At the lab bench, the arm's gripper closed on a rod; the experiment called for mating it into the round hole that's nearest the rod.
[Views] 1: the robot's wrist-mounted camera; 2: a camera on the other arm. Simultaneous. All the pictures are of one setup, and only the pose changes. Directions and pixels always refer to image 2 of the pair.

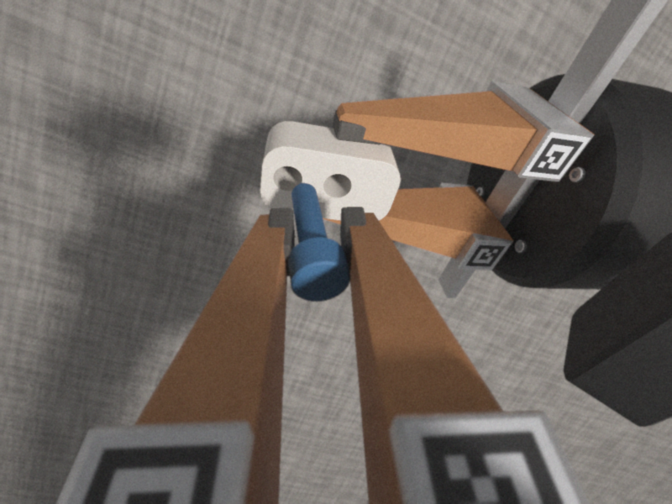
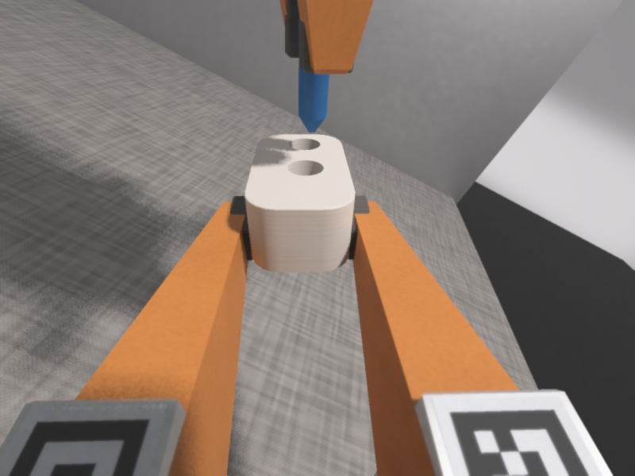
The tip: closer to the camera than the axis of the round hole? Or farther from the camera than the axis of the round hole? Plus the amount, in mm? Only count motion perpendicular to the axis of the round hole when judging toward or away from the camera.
4.4 mm closer

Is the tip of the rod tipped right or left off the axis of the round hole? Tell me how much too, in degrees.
1° left

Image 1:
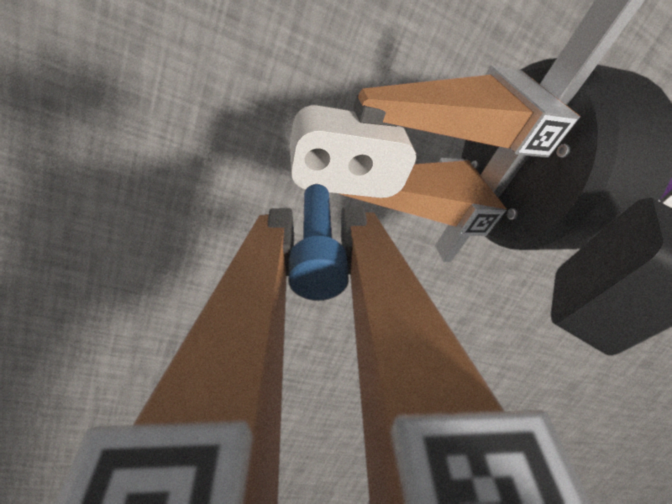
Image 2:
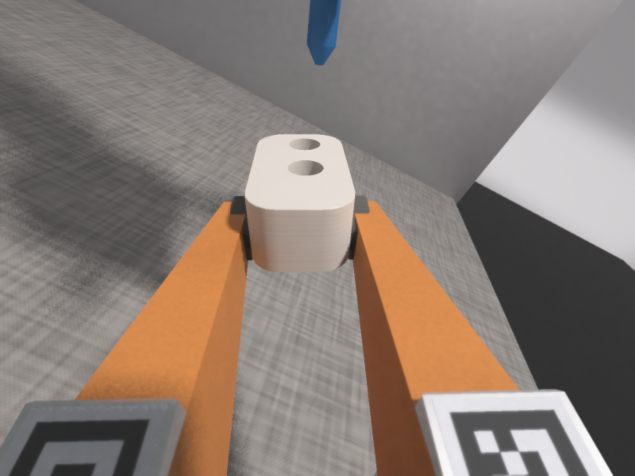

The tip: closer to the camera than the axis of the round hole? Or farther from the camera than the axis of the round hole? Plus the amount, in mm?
3.0 mm farther

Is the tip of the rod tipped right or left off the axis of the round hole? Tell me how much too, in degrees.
5° left

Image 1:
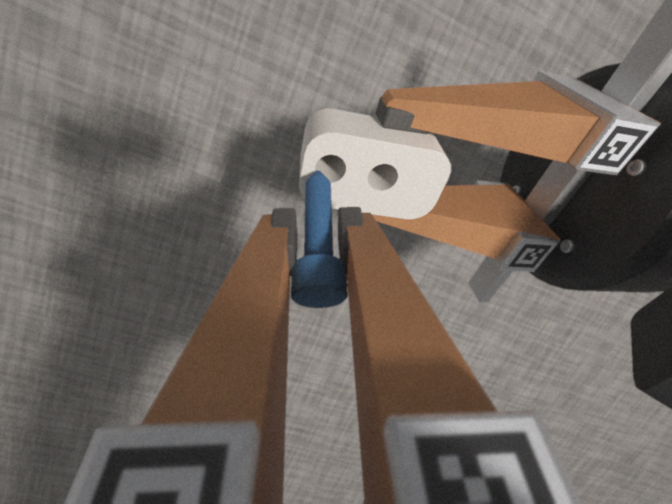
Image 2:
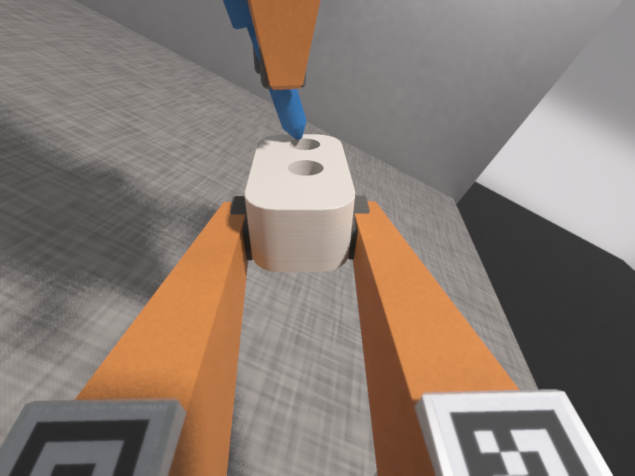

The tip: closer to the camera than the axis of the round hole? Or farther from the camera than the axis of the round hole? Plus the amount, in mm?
3.5 mm farther

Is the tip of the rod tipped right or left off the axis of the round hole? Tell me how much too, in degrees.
17° right

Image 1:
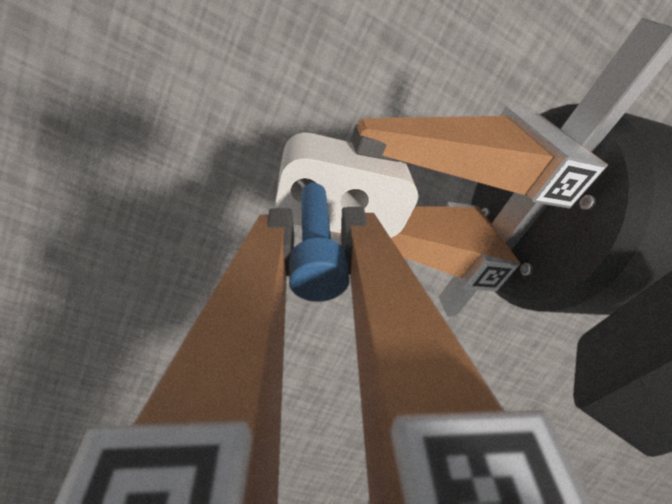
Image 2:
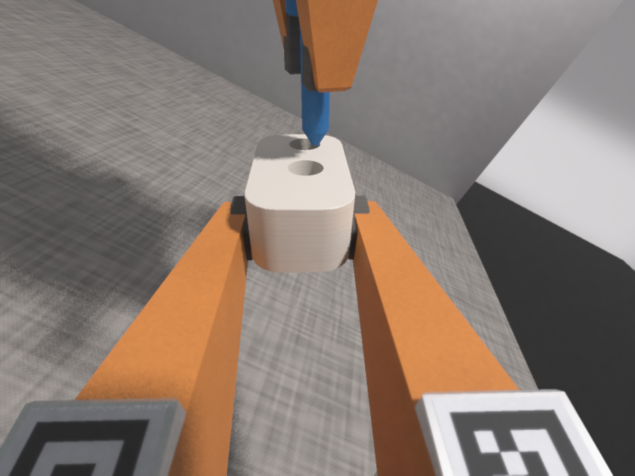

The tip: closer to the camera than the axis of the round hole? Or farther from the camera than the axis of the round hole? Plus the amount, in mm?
1.7 mm closer

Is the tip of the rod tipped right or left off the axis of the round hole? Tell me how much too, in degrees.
1° right

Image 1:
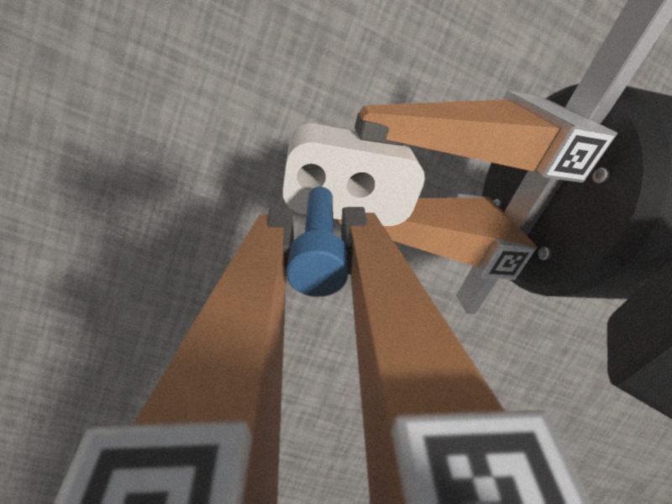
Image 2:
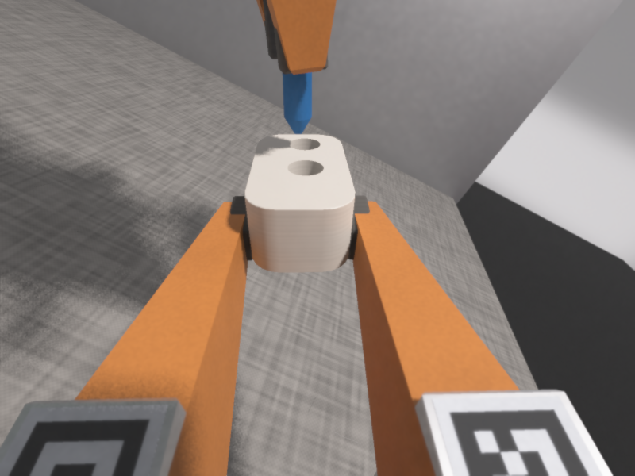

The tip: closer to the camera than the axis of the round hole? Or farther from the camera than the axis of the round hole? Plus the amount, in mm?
3.3 mm closer

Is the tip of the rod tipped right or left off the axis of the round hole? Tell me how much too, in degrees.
0°

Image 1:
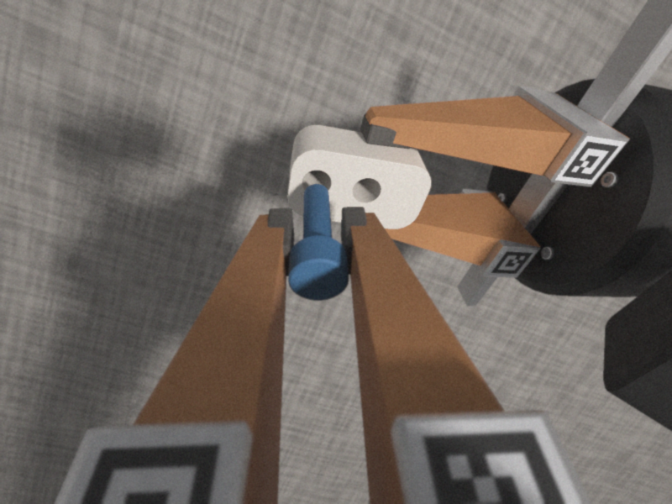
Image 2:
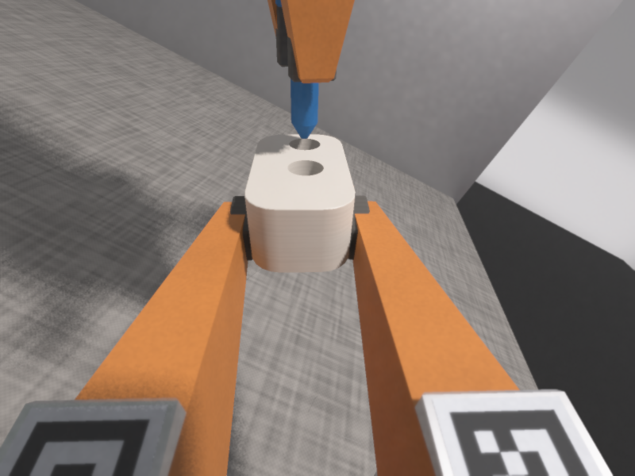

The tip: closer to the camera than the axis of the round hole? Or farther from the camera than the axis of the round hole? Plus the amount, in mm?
0.2 mm farther

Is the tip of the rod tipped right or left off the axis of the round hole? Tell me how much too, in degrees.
0°
